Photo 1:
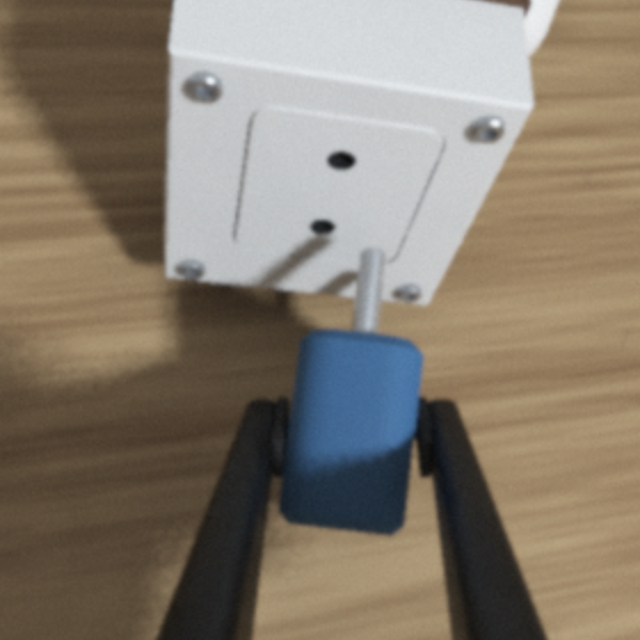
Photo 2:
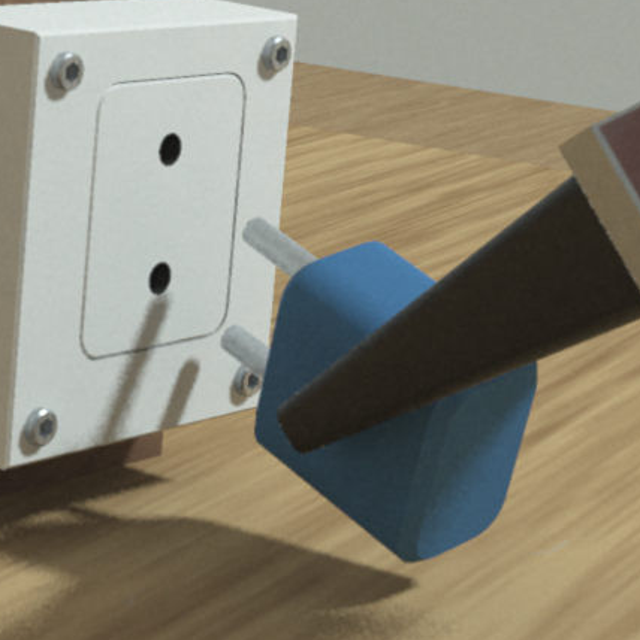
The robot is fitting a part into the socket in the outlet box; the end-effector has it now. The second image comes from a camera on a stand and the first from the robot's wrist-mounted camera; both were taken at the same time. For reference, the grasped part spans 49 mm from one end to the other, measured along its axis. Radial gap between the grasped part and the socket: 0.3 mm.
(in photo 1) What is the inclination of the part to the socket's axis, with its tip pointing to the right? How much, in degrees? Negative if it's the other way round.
7
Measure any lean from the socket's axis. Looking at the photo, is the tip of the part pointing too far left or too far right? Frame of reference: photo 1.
It's pointing too far right.
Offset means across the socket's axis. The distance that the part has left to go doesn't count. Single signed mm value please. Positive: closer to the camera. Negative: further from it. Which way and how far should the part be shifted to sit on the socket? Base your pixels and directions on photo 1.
11.6
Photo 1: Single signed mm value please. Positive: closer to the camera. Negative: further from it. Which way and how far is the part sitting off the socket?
-11.6
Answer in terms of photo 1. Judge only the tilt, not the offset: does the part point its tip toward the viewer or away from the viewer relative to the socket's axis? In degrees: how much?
Toward, 17 degrees
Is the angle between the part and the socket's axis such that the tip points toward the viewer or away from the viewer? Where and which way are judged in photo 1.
Toward
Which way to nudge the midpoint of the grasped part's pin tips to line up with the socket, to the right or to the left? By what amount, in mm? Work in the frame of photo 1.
Left, 7.6 mm
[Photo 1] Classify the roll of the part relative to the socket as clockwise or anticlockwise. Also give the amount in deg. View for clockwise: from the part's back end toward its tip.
Anticlockwise, 11 degrees
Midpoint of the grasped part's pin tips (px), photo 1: (373, 265)
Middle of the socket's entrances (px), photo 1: (331, 195)
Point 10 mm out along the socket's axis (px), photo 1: (330, 242)
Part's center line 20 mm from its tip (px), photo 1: (360, 371)
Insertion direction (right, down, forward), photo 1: [-0.01, -0.91, 0.41]
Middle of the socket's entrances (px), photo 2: (165, 214)
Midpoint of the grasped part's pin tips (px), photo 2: (240, 282)
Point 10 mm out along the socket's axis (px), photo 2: (217, 227)
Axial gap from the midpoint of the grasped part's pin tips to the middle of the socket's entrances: 7.0 mm
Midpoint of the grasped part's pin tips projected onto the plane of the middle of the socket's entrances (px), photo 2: (203, 272)
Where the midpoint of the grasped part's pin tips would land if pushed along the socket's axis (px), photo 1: (372, 234)
